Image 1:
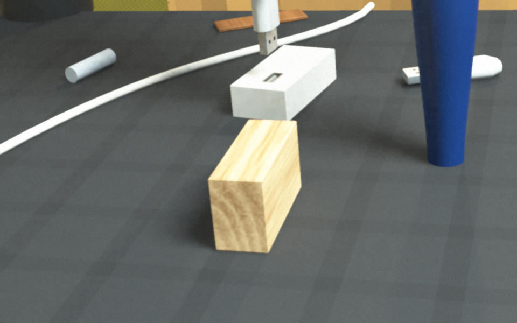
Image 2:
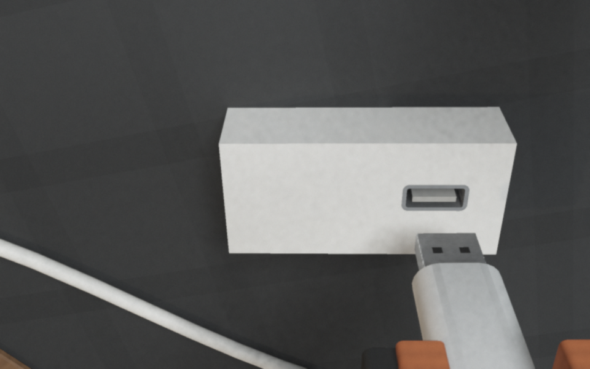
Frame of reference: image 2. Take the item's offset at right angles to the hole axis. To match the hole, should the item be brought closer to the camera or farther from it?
Closer

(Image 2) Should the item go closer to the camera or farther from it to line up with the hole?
Closer

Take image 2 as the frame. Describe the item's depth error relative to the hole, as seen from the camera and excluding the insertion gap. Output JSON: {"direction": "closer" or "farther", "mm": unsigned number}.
{"direction": "farther", "mm": 0.9}
